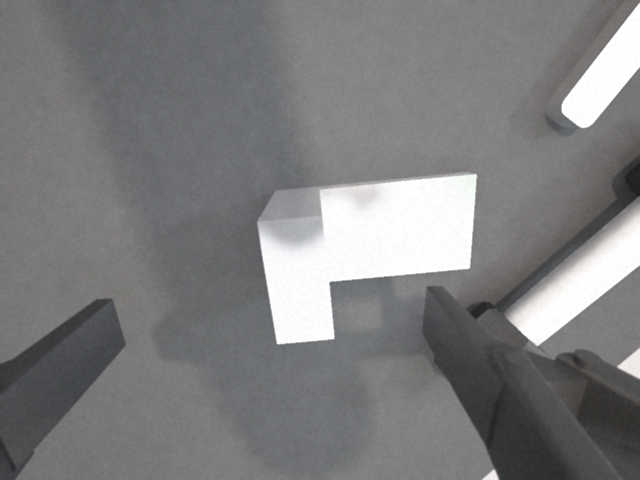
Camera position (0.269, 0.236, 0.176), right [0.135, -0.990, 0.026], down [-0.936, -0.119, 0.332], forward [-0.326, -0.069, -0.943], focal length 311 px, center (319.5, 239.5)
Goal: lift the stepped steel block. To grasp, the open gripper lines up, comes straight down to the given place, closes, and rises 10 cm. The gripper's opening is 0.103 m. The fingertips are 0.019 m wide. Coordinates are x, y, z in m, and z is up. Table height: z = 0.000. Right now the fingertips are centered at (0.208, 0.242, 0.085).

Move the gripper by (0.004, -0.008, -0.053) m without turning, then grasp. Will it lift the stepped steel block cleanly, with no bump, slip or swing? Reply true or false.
true
